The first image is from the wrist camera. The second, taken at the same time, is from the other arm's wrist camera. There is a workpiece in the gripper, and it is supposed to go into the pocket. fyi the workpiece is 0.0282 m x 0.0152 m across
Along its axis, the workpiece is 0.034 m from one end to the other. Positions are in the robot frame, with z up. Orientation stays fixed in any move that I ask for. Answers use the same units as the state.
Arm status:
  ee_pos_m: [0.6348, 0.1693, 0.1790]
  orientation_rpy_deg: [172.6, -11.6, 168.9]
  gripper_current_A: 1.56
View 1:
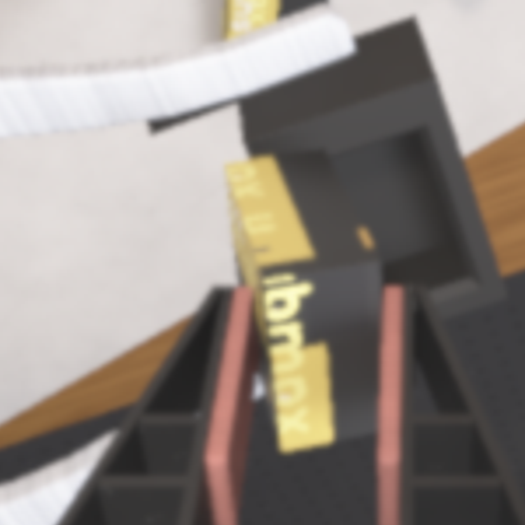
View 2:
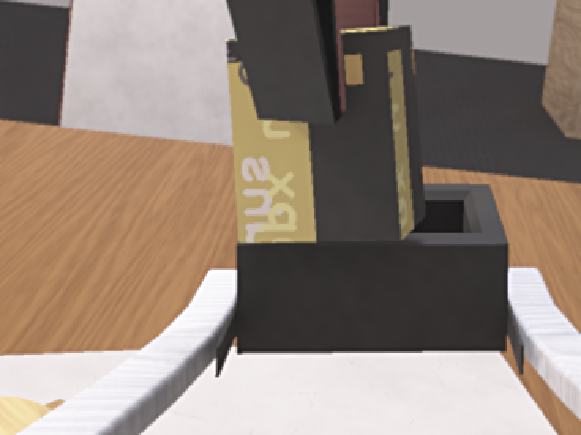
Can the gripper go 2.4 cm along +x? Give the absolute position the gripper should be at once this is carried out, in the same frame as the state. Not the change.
[0.6588, 0.1693, 0.1790]
